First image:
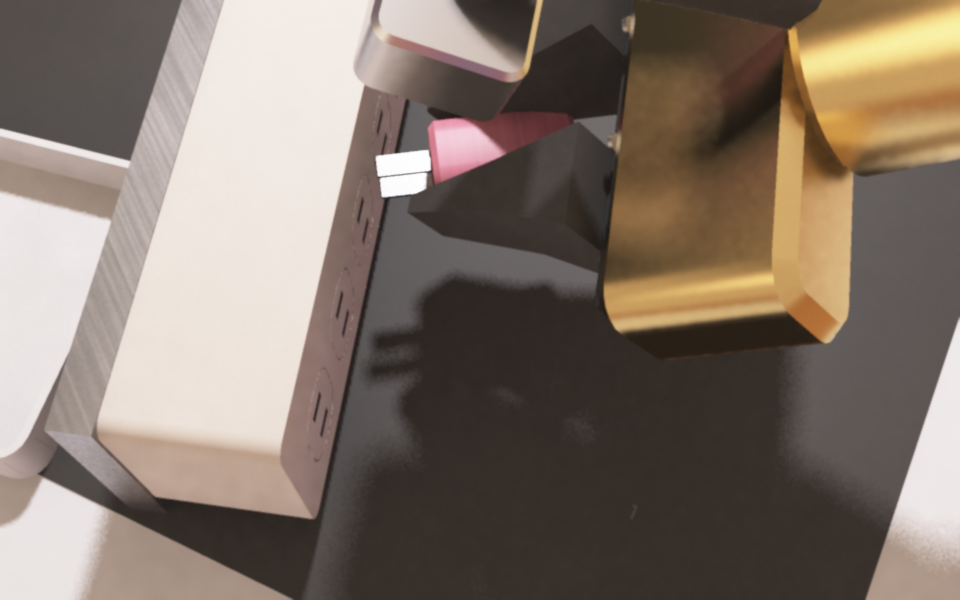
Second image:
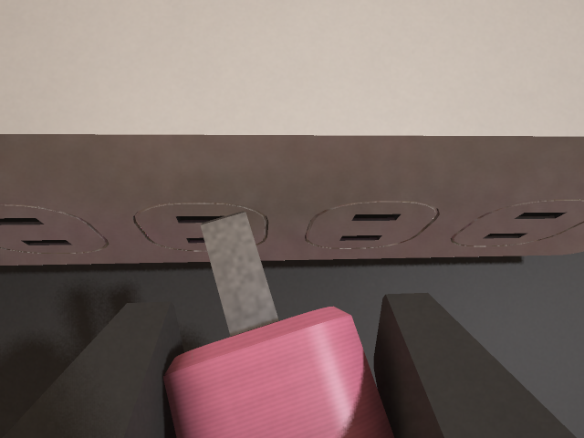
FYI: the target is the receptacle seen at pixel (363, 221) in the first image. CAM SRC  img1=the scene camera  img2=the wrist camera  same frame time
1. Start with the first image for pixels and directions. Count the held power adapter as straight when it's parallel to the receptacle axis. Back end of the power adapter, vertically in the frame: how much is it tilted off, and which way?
13°, up
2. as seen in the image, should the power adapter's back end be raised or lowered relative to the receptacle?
it should be lowered.
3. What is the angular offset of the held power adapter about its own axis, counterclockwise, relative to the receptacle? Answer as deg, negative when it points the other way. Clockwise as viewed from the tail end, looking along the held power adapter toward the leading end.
3
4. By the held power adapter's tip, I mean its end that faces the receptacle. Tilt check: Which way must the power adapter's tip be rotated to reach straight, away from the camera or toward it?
The tip must be rotated 8° away from the camera.
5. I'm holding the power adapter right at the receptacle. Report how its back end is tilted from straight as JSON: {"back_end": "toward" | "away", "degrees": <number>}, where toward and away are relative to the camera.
{"back_end": "away", "degrees": 8}
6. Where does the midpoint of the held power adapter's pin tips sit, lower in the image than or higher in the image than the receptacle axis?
higher
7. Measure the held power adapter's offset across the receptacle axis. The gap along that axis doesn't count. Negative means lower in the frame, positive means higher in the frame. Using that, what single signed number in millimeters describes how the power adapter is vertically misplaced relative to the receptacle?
+13 mm
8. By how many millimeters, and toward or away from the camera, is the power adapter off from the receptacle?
12 mm toward the camera.
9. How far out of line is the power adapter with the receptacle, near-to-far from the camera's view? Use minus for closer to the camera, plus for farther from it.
-12 mm
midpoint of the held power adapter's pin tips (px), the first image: [378, 178]
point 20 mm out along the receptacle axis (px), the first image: [428, 228]
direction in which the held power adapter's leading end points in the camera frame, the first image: [-0.99, 0.12, -0.04]
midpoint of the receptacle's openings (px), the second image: [205, 230]
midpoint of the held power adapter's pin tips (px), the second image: [228, 230]
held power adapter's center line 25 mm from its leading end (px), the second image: [277, 401]
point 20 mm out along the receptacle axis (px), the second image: [202, 340]
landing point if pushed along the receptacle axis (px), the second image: [228, 196]
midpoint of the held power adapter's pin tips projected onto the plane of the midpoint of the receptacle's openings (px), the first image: [359, 176]
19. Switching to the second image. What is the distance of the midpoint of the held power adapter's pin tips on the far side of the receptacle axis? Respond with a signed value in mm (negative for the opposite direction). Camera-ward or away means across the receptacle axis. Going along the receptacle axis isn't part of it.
-18
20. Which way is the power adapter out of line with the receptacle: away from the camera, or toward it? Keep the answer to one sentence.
It is out of line toward the camera.
